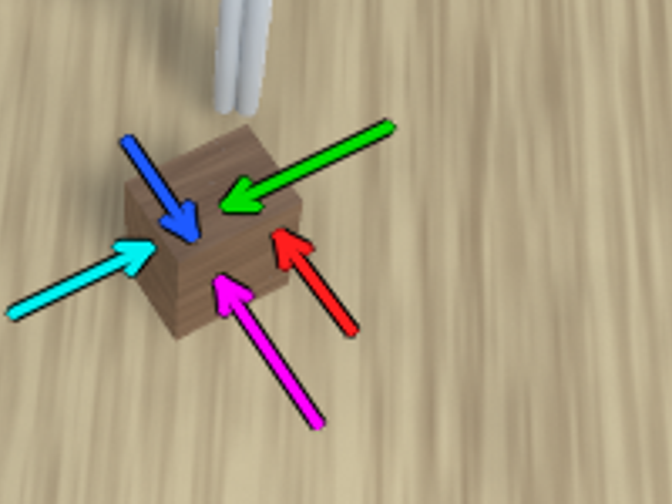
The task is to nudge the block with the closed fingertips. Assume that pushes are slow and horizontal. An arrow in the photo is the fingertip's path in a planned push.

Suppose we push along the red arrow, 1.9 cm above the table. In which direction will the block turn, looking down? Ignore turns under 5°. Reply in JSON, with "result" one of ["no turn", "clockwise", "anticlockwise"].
{"result": "anticlockwise"}

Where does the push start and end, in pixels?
From [351, 331] to [280, 235]
